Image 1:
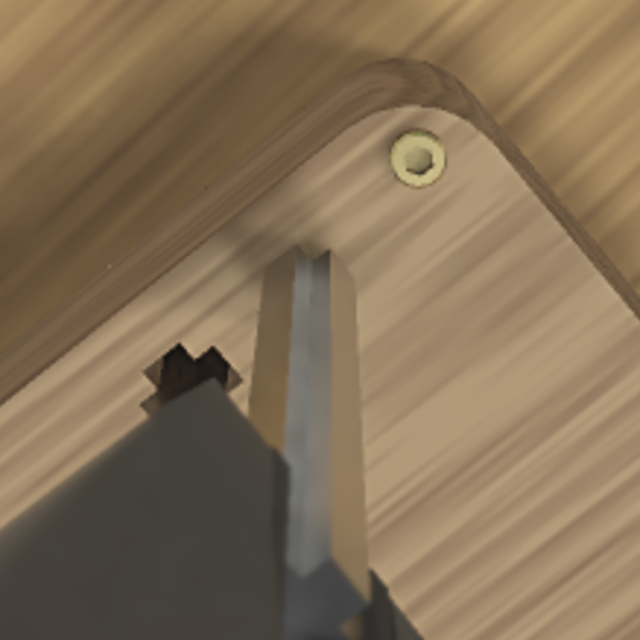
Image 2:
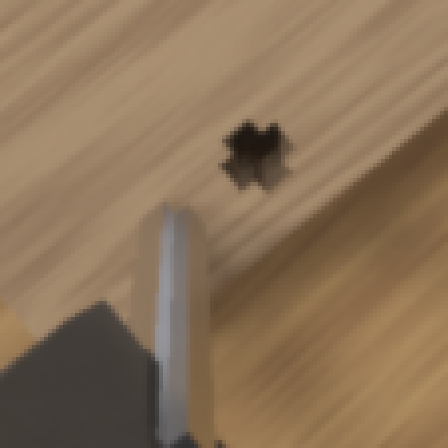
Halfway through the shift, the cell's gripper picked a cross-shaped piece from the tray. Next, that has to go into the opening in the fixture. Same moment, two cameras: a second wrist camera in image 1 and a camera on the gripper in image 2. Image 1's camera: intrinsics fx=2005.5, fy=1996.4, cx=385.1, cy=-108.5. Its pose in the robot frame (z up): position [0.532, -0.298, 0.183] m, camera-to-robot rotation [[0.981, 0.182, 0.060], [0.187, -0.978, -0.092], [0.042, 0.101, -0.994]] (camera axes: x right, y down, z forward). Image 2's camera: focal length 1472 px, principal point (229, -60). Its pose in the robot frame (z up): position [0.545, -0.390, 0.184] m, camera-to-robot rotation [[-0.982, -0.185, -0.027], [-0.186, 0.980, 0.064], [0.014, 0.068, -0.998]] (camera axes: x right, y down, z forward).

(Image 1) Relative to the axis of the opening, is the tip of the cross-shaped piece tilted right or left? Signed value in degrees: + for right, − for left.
1

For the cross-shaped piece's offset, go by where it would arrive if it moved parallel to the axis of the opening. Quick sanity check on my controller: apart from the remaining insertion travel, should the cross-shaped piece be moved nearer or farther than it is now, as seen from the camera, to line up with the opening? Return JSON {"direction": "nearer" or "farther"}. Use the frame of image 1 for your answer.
{"direction": "farther"}

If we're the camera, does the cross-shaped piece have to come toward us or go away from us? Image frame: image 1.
away from us

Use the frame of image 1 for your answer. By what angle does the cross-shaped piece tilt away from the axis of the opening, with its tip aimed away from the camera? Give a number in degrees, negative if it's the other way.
1

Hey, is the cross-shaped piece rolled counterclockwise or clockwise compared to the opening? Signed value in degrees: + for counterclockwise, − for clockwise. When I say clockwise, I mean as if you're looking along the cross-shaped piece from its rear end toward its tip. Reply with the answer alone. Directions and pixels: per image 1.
-2
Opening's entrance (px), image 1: (191, 392)
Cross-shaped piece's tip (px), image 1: (307, 289)
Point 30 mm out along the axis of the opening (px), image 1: (167, 547)
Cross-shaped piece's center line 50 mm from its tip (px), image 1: (298, 534)
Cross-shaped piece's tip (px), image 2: (171, 234)
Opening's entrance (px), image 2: (257, 156)
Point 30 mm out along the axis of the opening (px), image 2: (268, 226)
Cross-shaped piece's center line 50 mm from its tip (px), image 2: (164, 415)
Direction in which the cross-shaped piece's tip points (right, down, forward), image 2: [-0.03, -0.08, 1.00]
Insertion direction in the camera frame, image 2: [-0.01, -0.07, 1.00]
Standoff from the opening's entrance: 0 mm
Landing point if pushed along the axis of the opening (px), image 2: (171, 233)
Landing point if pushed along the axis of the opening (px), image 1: (307, 288)

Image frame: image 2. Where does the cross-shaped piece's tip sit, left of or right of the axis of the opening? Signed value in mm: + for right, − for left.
-10

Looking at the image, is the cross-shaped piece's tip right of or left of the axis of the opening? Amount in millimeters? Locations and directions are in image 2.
Left, 10 mm
